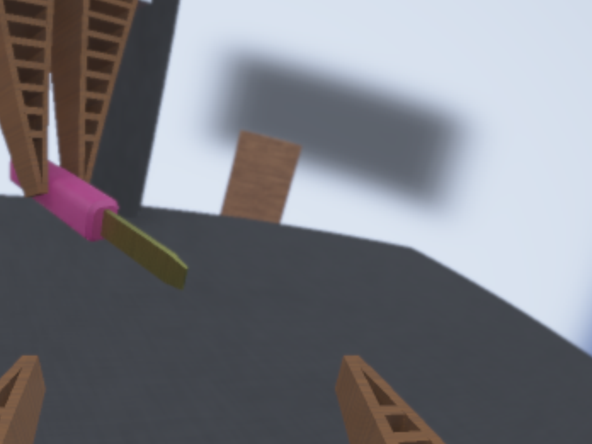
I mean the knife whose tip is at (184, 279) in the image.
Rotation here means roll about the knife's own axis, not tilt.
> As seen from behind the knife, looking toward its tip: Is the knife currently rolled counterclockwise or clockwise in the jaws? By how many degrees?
clockwise, 8°
